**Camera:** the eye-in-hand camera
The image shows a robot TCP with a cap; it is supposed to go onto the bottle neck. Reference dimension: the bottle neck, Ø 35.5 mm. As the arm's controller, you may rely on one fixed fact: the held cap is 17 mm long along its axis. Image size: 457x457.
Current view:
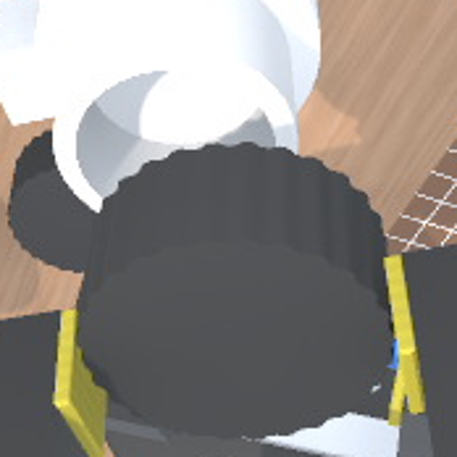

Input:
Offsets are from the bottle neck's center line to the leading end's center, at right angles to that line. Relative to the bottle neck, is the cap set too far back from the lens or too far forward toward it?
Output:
Too far back from the lens, 8.2 mm.
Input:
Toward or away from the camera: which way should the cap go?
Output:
Toward the camera
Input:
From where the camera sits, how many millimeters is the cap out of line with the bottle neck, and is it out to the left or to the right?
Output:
8.9 mm, to the right
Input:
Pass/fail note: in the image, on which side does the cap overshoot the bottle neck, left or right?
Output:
Right
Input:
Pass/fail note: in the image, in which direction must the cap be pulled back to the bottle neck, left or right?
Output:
Left
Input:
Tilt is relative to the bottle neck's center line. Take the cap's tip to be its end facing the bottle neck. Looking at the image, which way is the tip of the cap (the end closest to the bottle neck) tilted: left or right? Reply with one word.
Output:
right
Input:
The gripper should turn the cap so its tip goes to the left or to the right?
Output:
So the tip goes to the left.
